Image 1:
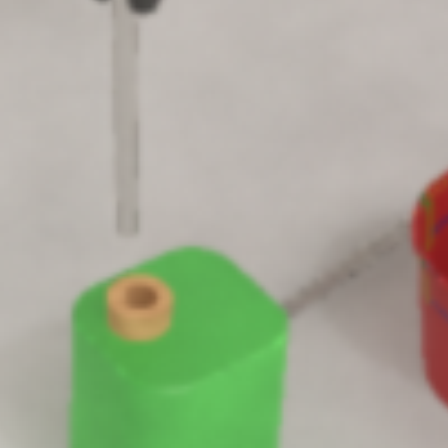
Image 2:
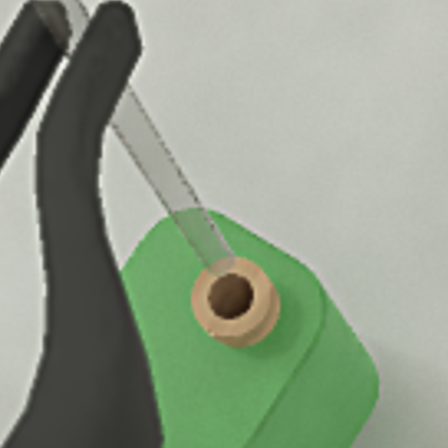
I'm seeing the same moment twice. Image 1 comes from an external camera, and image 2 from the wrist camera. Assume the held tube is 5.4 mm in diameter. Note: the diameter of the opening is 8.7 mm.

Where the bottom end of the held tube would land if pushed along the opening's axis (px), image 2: (249, 296)
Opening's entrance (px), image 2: (230, 296)
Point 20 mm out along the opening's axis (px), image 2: (199, 260)
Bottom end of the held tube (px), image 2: (220, 261)
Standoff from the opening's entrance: 19 mm
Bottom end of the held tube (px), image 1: (127, 229)
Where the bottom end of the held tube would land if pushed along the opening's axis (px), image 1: (125, 292)
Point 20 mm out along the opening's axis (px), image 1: (141, 232)
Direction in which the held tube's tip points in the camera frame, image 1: [0.00, 0.70, 0.71]
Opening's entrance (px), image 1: (139, 296)
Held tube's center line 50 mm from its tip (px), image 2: (128, 119)
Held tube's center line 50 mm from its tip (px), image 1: (124, 63)
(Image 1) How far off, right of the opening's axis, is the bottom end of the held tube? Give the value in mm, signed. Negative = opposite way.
-3
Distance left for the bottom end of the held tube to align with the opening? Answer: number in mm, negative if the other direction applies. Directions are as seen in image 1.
-3
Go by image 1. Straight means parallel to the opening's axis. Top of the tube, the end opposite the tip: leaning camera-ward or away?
Camera-ward
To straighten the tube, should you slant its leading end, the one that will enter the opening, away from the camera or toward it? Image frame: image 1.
toward
